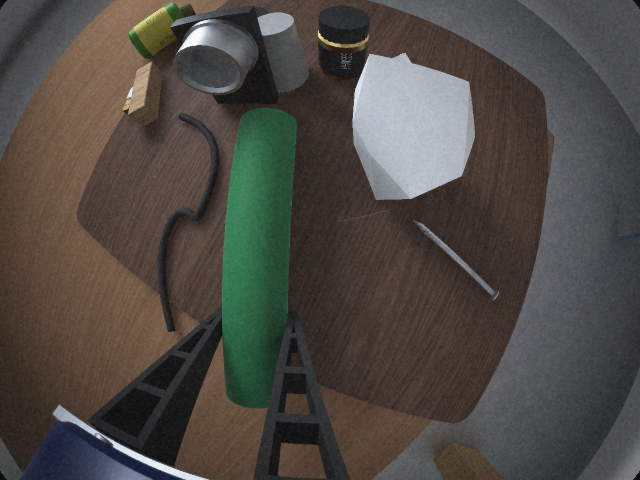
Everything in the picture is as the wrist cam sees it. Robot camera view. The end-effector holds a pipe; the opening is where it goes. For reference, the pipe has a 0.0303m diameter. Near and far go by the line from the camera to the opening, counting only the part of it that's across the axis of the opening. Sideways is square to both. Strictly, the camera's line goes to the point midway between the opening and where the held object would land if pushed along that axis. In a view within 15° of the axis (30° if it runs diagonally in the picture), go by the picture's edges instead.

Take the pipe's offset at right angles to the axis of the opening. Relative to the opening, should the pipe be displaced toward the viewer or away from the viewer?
Toward the viewer
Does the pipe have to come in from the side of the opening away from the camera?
Yes
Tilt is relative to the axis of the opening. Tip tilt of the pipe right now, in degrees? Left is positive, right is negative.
+7°
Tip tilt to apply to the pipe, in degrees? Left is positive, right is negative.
-7°
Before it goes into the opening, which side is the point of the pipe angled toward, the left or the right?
It's angled toward the left.
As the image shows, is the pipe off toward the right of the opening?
Yes
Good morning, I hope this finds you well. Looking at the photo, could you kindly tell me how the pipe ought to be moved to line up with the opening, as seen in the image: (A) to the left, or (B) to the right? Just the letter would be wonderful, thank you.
A
